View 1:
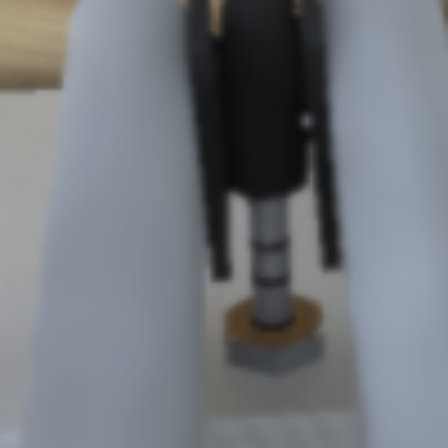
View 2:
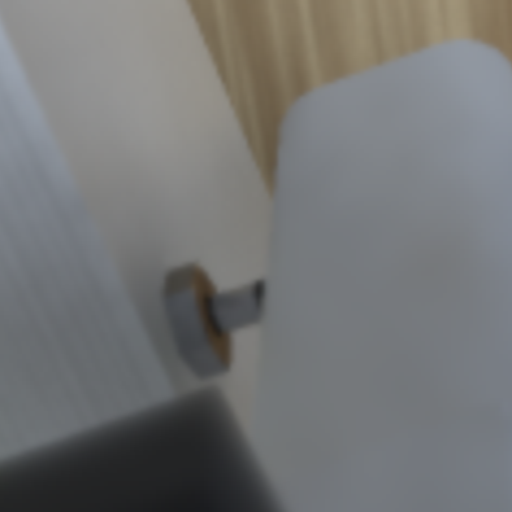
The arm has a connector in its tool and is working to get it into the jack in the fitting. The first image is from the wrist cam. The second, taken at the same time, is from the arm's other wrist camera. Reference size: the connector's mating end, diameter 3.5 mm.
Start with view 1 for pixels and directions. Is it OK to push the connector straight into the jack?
Yes. It's lined up and straight, so push it straight in.
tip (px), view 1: [273, 318]
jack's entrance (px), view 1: [273, 319]
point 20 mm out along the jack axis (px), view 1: [263, 118]
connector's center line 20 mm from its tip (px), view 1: [263, 117]
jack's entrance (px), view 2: [213, 316]
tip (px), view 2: [214, 315]
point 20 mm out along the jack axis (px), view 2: [431, 246]
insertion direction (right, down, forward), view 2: [-0.95, 0.30, 0.04]
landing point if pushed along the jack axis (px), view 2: [213, 316]
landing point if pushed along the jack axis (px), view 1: [273, 319]

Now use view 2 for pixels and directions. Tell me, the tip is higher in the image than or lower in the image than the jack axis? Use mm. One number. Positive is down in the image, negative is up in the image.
0.0
